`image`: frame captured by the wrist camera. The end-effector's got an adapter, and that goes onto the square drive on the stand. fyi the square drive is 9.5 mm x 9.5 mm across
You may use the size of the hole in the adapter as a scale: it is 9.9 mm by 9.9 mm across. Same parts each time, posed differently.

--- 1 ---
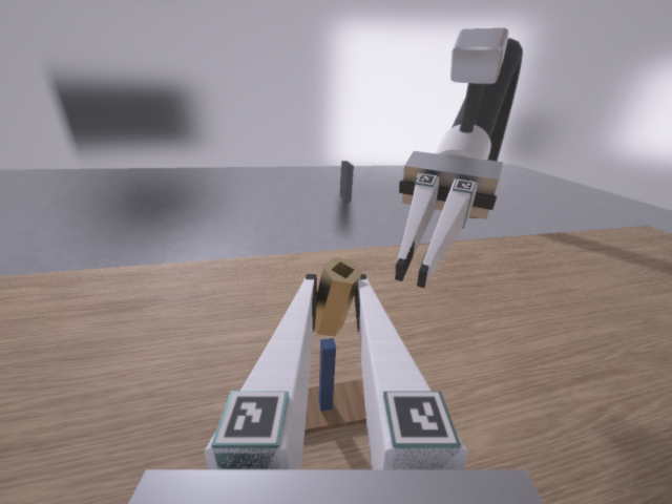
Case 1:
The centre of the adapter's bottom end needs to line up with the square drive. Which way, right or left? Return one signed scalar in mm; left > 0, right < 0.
-1.5
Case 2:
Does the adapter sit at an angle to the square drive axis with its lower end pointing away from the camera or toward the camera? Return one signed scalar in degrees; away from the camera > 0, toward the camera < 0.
11

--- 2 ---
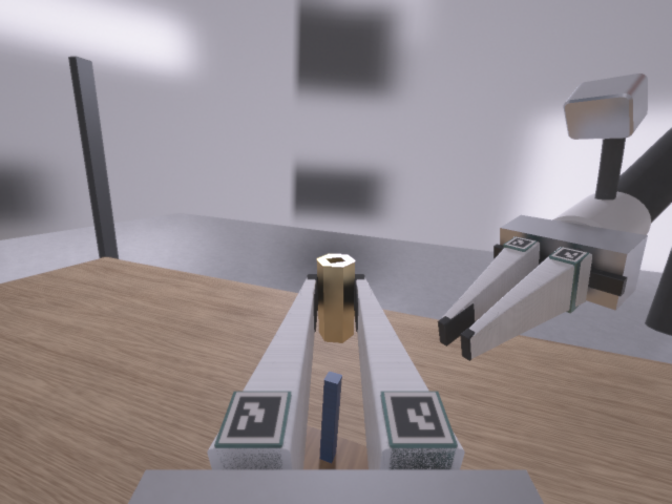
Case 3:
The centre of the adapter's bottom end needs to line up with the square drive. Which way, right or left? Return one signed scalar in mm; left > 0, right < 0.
0.0
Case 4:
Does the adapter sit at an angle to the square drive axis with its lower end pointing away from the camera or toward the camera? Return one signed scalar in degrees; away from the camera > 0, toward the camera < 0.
3

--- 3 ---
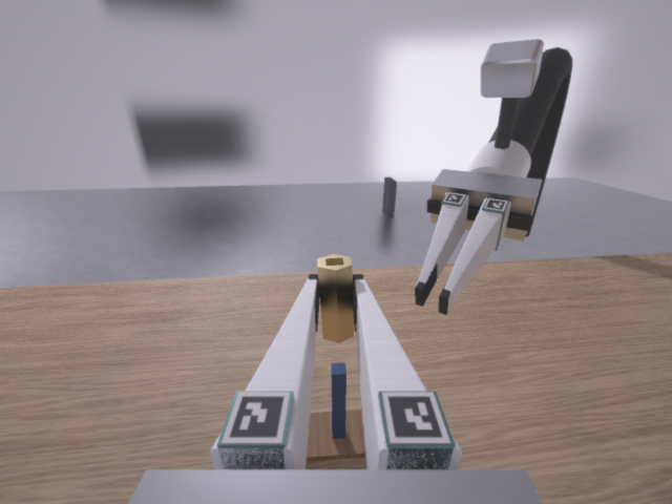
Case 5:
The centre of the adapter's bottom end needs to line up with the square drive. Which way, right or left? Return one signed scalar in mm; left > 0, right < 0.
-0.6
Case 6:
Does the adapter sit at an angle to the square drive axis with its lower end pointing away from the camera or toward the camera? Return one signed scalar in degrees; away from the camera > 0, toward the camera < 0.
-3

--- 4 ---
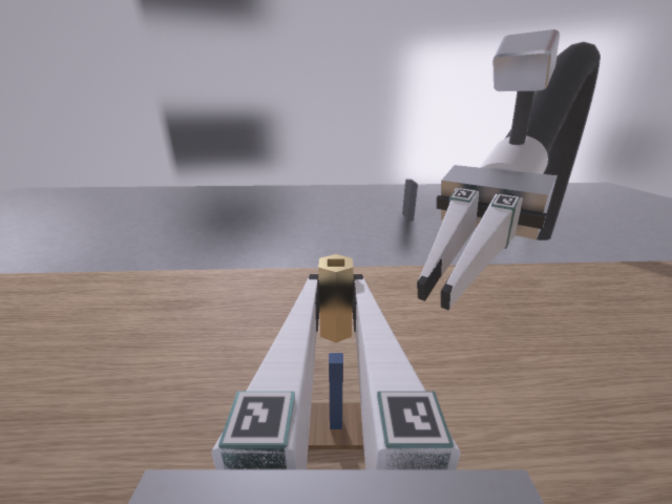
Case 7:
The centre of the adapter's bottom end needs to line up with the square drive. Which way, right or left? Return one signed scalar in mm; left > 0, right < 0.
0.0
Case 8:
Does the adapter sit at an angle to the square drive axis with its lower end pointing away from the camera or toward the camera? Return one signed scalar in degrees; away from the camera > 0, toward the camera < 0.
0

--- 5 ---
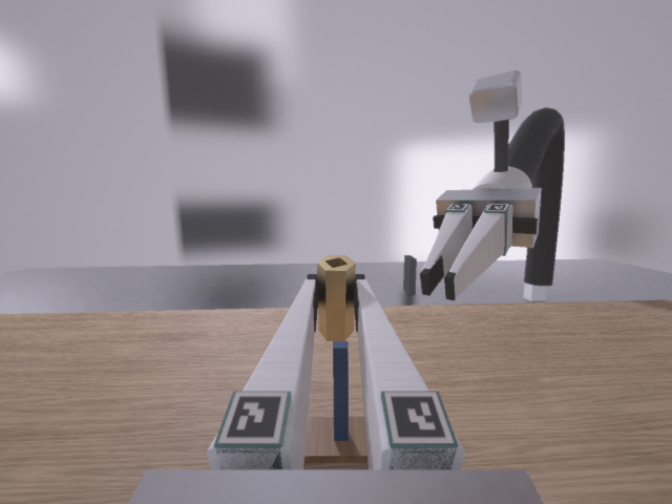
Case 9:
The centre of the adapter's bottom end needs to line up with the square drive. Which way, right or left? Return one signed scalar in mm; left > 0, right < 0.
-2.6
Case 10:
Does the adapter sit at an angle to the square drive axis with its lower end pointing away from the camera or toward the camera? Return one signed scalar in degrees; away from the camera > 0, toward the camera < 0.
15

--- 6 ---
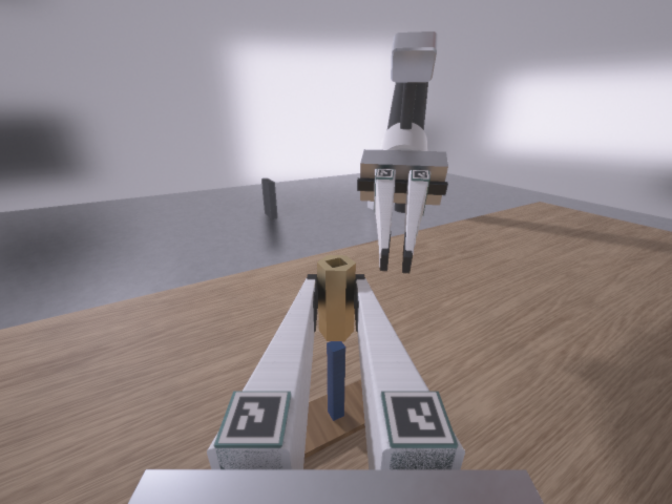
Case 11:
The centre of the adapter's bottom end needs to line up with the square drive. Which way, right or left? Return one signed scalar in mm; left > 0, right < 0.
0.1
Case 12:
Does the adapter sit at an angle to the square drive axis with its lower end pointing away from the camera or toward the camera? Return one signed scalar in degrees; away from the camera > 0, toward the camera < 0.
0
